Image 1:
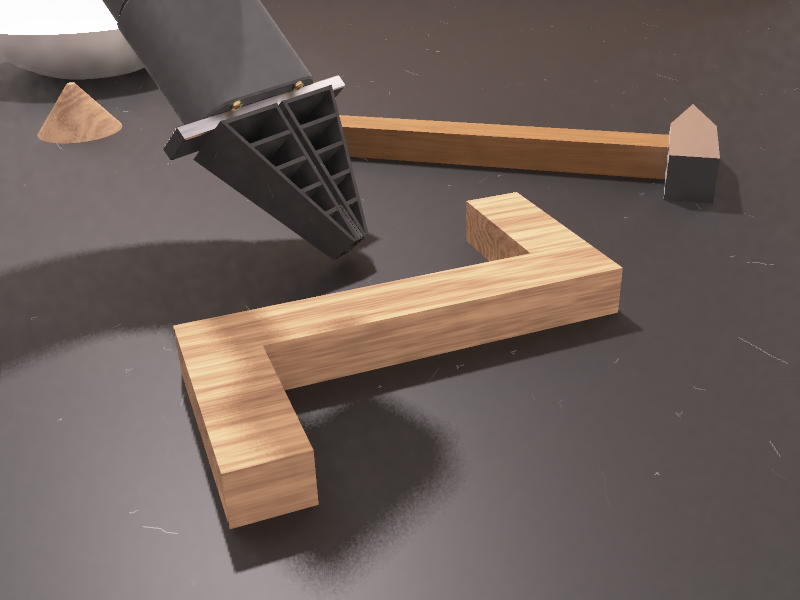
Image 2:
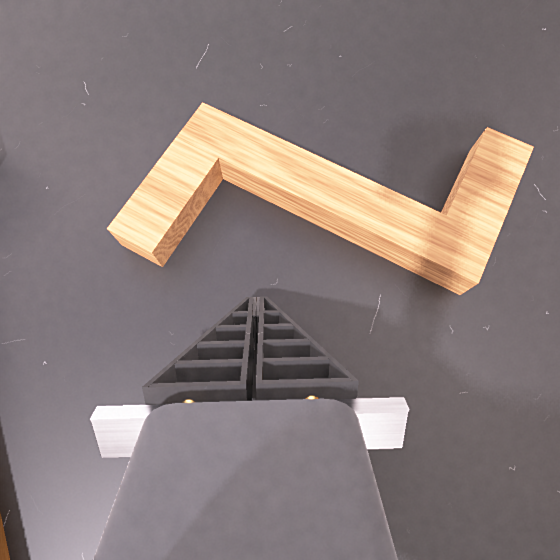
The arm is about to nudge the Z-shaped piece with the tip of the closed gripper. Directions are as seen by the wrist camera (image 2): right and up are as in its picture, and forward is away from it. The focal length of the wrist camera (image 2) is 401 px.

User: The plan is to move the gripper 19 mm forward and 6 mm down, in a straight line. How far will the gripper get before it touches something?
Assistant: About 1 mm

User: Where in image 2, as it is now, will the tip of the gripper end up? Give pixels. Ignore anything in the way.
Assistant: (259, 323)

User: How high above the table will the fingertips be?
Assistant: -13 mm

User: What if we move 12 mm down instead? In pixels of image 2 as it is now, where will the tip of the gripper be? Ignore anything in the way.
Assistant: (257, 341)

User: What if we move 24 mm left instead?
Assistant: (203, 313)

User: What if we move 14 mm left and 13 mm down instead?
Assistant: (226, 342)

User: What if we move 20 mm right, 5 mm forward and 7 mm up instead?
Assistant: (301, 295)
